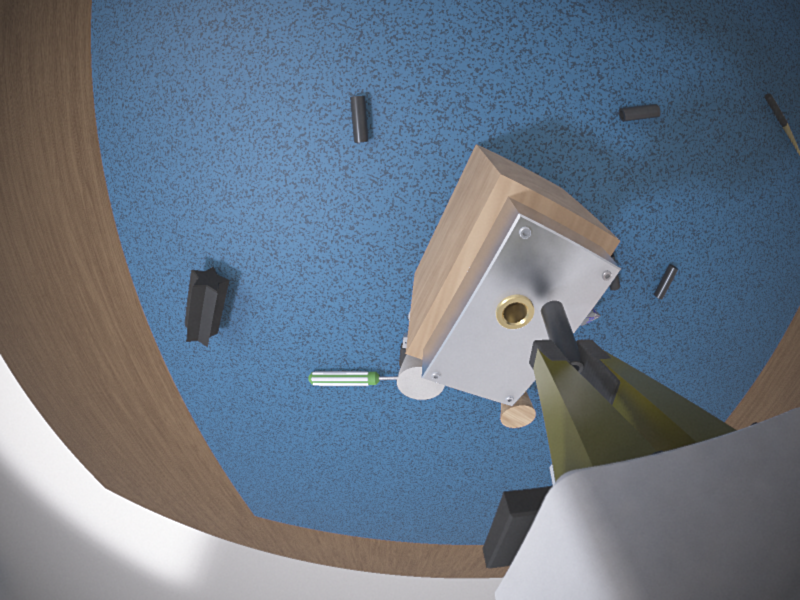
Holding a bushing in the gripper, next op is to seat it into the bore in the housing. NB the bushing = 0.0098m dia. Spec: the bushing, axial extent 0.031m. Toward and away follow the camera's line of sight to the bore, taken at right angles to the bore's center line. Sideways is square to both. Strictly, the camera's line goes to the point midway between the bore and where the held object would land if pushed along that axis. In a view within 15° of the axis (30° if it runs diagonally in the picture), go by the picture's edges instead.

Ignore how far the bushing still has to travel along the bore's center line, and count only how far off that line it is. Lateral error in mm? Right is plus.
15.2 mm
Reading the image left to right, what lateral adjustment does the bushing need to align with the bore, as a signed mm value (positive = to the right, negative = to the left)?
-15.2 mm
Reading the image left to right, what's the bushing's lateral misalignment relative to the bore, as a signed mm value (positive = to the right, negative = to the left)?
+15.2 mm
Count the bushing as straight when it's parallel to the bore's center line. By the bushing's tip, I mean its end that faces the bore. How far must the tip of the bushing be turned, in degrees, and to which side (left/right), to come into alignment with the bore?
3.3 degrees, left
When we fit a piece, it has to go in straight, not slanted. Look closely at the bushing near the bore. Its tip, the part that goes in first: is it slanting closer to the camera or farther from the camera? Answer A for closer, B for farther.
A
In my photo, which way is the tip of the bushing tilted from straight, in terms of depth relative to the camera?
Toward the camera
